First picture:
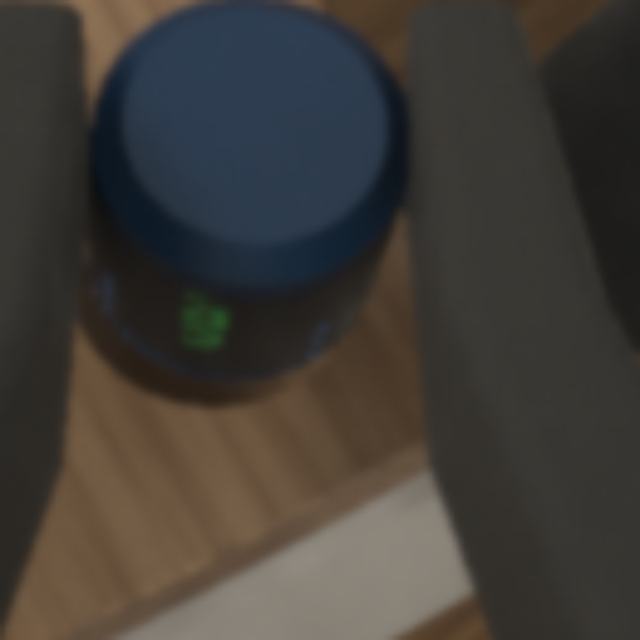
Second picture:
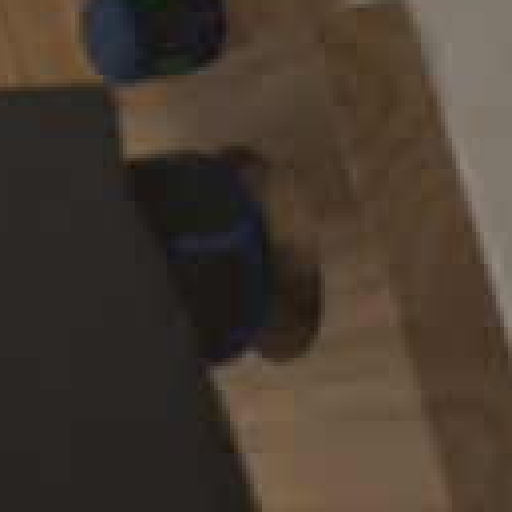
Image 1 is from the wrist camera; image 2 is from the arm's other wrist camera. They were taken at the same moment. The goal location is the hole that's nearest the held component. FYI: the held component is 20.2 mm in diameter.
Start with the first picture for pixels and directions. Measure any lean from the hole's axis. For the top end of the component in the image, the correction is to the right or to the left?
left

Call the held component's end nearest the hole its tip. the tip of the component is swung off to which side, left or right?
left

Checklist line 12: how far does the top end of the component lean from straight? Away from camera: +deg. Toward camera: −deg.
2°

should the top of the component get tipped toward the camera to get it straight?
yes

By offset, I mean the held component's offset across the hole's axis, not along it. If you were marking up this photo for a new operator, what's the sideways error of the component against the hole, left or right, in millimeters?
Right, 1.2 mm

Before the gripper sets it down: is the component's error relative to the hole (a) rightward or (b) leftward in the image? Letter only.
a
